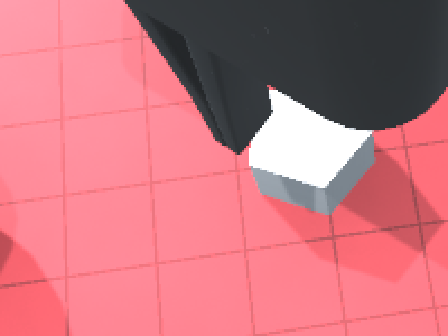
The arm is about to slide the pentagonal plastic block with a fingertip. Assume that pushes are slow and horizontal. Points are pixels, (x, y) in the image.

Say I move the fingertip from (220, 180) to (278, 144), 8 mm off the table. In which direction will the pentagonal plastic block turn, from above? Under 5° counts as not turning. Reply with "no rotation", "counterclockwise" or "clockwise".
clockwise
